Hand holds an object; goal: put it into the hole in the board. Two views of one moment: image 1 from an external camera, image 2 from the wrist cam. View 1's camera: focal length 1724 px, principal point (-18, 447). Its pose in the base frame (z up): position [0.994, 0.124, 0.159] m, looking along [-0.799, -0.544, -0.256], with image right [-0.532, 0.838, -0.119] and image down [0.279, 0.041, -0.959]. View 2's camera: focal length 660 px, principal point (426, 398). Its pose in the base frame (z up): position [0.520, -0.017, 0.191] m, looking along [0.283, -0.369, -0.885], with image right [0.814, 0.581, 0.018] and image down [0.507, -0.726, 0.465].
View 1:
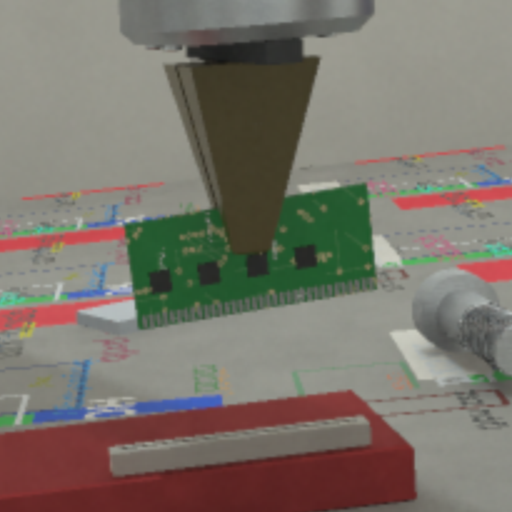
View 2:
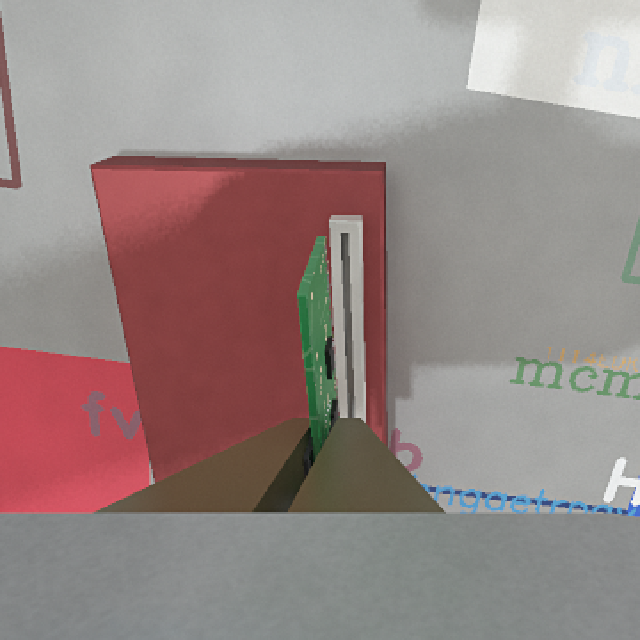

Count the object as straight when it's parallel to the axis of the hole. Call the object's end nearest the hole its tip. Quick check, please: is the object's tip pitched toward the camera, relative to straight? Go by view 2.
Yes
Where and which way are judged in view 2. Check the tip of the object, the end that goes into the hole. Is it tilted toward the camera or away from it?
Toward the camera
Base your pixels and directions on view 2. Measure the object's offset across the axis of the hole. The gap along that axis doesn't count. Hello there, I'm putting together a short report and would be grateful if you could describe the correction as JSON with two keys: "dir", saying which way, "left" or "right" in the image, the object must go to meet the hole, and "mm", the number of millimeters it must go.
{"dir": "right", "mm": 2.0}
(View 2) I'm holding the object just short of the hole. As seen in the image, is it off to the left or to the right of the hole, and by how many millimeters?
To the left, 2.0 mm
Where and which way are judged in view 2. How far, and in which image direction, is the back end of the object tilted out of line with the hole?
1.8° to the right
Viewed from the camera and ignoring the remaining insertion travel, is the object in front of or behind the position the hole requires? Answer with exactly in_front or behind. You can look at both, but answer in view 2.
in_front
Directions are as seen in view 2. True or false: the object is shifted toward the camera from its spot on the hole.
True
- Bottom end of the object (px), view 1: (257, 309)
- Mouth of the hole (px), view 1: (238, 434)
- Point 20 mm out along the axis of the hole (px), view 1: (232, 368)
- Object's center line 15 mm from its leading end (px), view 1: (251, 258)
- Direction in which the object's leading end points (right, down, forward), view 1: [0.16, 0.95, 0.28]
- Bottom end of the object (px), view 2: (334, 392)
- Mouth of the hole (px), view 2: (349, 360)
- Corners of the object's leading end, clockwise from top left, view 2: (318, 243), (326, 242), (346, 510), (340, 510)
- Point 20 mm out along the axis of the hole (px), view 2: (342, 393)
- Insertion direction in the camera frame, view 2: [-0.02, -0.46, 0.89]
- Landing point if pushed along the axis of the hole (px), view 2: (348, 330)
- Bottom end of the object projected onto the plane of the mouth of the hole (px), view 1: (267, 430)
